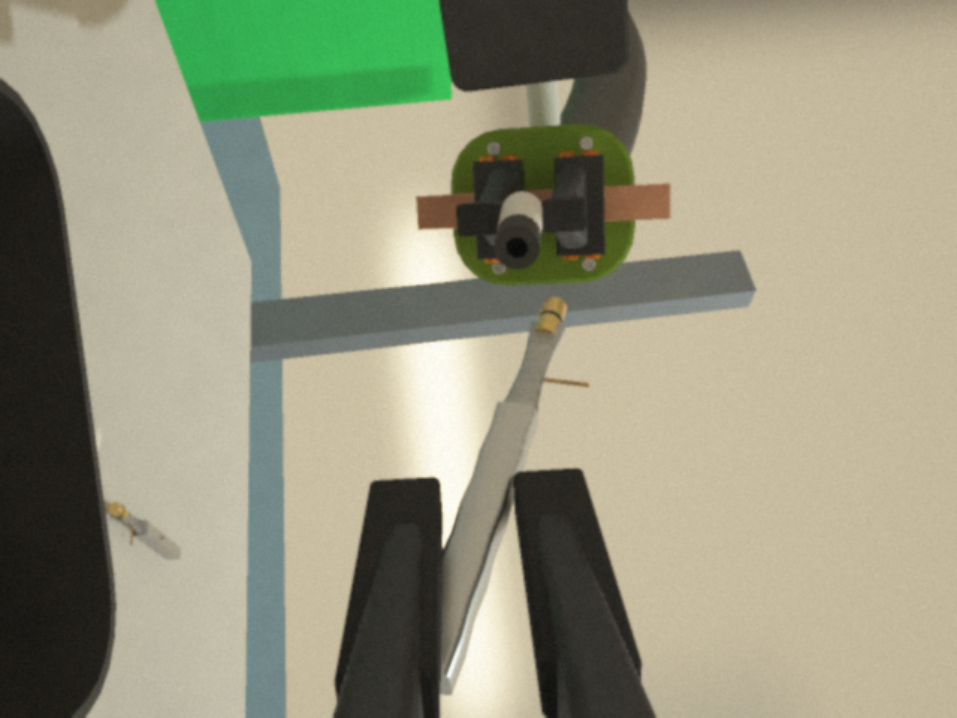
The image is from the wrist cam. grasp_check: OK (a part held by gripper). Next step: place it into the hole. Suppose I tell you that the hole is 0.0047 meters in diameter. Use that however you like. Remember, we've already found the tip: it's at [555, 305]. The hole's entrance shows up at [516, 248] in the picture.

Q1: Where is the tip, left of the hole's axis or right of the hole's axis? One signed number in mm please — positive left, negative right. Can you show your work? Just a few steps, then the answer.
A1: Tip at [555, 305], hole at [516, 248]
Gap along the axis ≈ 30.4 mm
Pushed straight in, it lands at [557, 244]
Its miss has a component of 40.4 px right
Scale that way ≈ 4.55 px/mm
Offset = 40.4 / 4.55 = 8.9 mm
Final answer: -8.9
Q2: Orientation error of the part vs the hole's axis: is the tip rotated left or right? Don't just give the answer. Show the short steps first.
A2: Tip at [555, 305]
50 mm back along its center line: [483, 514]
If it were straight, that would be at [548, 470]
The difference has a component of 60.4 px left
At about 7.25 px/mm, that's 60.4 / 7.25 = 8.3 mm
Its tail end leans asin(8.3 / 50) = 10° that way, so its tip points right
Final answer: Right
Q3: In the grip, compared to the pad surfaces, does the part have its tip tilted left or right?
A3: Right
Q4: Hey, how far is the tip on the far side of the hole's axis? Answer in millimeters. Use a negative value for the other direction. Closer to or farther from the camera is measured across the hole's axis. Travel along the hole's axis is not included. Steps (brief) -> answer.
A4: Tip at [555, 305], hole at [516, 248]
Gap along the axis ≈ 30.4 mm
Pushed straight in, it lands at [557, 244]
Its miss has a component of 6.9 px toward the camera
Scale that way ≈ 4.26 px/mm
Offset = 6.9 / 4.26 = 1.6 mm
Final answer: -1.6
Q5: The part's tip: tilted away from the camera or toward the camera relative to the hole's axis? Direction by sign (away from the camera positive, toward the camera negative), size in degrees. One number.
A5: -12
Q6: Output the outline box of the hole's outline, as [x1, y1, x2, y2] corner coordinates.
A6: [506, 238, 527, 258]
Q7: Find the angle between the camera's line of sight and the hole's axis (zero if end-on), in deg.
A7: 22°
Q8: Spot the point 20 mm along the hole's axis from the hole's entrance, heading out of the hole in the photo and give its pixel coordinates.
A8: [510, 286]
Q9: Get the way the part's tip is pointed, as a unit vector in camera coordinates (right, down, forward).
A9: [0.27, -0.64, 0.72]
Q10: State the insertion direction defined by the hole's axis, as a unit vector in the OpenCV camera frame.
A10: [0.10, -0.50, 0.86]
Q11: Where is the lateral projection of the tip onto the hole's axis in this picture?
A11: [507, 309]
